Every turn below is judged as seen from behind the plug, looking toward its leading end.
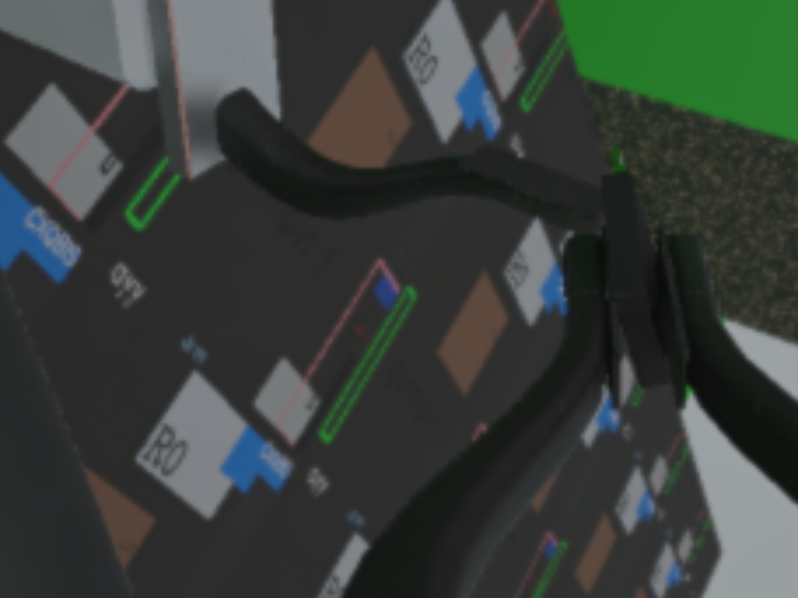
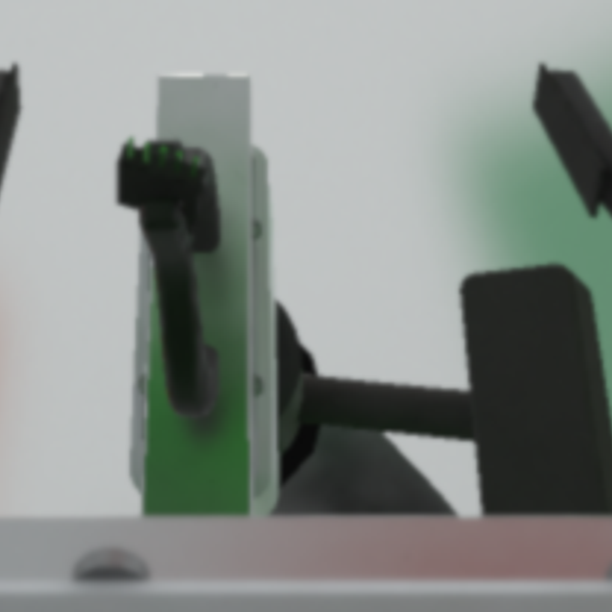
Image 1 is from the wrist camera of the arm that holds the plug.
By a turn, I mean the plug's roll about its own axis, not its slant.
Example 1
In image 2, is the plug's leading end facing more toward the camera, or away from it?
toward

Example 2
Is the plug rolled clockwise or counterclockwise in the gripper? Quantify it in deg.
counterclockwise, 16 degrees

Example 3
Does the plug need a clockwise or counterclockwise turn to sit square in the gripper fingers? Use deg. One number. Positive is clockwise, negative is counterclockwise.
16

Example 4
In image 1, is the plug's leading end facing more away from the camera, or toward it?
away
